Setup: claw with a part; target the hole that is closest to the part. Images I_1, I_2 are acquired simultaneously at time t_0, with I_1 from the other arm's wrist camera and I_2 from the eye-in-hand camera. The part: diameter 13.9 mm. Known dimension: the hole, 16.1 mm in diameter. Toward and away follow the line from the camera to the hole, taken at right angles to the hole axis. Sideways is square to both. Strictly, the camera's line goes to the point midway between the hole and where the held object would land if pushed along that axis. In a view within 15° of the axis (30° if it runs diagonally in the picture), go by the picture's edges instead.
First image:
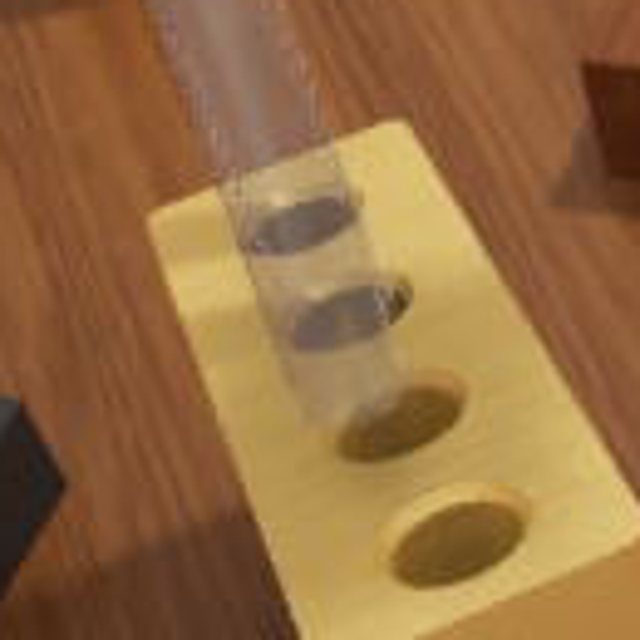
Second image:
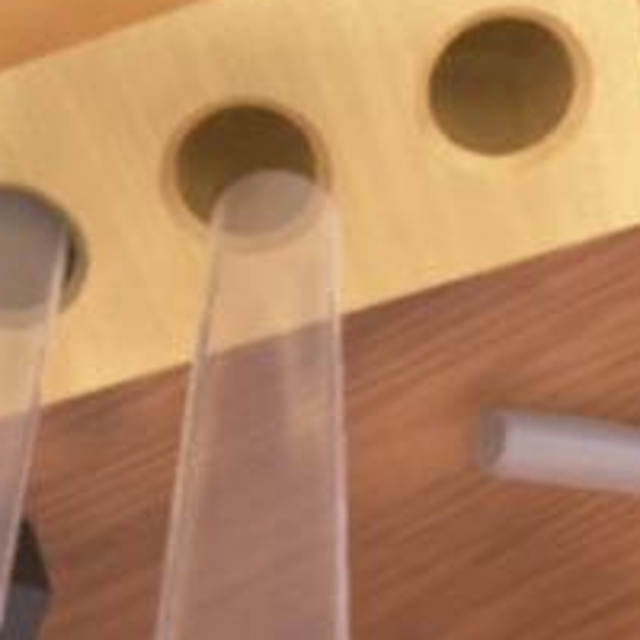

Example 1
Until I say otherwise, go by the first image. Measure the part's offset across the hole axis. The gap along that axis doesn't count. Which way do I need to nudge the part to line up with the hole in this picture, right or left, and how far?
Right, 4.0 mm
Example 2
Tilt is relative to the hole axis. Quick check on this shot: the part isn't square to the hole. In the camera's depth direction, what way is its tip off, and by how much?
Toward the camera, 2°
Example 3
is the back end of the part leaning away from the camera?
yes
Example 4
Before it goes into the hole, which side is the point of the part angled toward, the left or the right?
It's angled toward the left.
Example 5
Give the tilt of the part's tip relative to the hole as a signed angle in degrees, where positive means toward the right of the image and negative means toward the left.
-3°
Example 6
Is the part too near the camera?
Yes
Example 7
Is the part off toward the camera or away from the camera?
toward the camera
